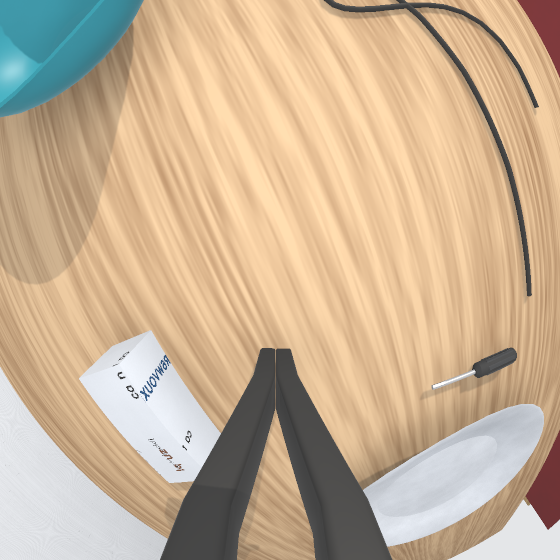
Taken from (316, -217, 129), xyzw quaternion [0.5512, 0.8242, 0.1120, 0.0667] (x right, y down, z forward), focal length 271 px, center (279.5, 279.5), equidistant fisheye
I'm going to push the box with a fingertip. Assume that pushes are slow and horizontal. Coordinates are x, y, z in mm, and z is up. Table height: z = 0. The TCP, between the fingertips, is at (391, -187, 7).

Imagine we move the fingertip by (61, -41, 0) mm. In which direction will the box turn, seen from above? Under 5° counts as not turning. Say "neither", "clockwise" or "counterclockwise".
clockwise
